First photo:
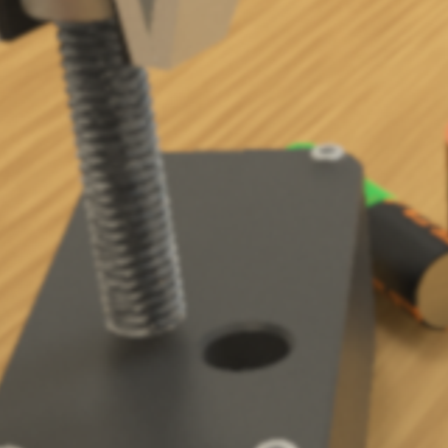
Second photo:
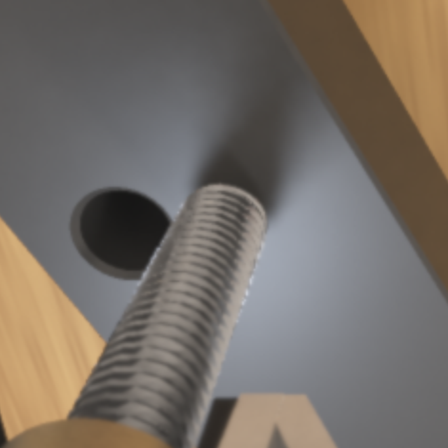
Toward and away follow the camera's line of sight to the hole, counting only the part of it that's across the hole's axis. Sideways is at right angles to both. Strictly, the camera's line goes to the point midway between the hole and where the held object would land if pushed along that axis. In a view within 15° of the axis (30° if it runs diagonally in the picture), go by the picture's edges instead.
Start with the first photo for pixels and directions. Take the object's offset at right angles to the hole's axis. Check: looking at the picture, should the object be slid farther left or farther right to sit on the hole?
Farther right
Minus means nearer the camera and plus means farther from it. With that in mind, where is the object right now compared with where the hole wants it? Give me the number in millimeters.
+5.5 mm
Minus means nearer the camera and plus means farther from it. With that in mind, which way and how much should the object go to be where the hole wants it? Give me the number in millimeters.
-5.5 mm
